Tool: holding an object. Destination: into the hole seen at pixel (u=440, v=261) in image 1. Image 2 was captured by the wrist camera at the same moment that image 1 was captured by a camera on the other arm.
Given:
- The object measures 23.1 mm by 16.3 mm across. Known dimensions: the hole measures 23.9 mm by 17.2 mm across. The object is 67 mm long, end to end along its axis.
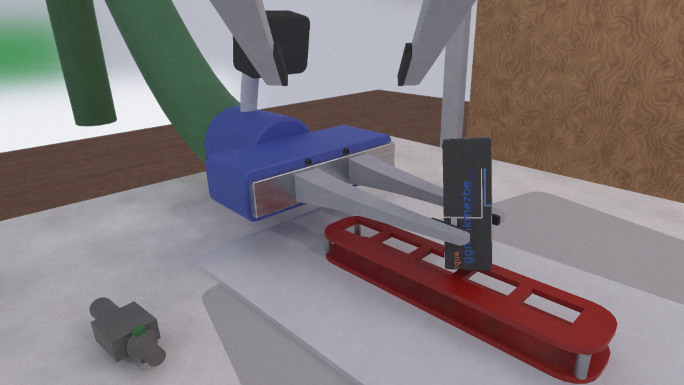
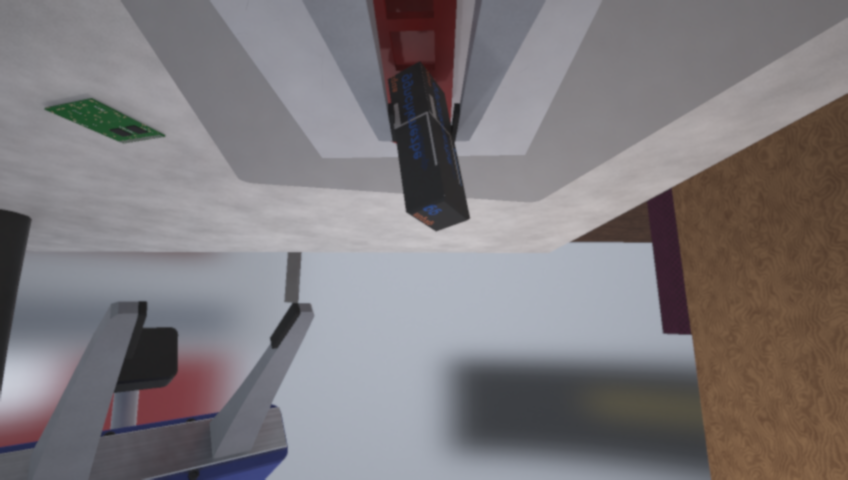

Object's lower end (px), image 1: [469, 266]
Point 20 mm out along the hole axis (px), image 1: [442, 228]
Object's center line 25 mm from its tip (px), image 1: [468, 219]
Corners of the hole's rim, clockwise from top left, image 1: [413, 259], [431, 248], [468, 262], [450, 275]
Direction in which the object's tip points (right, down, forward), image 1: [0.05, 0.99, 0.14]
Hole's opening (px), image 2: [413, 52]
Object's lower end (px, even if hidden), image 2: [416, 84]
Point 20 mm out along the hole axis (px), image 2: [413, 96]
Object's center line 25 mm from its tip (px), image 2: [424, 129]
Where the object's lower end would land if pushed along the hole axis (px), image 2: [416, 77]
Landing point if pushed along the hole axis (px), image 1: [468, 272]

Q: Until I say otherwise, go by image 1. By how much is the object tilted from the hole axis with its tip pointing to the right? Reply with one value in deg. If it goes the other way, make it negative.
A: 5

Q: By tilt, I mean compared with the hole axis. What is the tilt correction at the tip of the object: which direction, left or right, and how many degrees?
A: Left, 5°

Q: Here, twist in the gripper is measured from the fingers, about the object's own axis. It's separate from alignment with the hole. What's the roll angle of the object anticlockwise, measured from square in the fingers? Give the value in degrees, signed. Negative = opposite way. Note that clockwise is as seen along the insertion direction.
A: 29

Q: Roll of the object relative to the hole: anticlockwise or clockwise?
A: Anticlockwise

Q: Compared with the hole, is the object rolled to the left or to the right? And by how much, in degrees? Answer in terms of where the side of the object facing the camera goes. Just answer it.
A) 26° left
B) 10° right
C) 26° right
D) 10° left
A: C

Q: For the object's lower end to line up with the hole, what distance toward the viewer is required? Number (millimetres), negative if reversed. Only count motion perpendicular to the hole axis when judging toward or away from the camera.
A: -8

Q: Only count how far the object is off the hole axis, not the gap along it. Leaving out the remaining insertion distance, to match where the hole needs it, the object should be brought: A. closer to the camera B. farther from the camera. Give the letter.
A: B

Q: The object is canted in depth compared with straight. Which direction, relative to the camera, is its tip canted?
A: Toward the camera

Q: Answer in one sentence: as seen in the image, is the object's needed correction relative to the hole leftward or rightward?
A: Its needed correction is leftward.

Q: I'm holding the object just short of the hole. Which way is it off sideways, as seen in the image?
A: Right.

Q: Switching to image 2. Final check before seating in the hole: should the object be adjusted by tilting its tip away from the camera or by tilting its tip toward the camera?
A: It should be adjusted by tilting its tip 11° toward the camera.

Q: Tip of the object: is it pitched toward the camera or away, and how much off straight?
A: Away, 11°
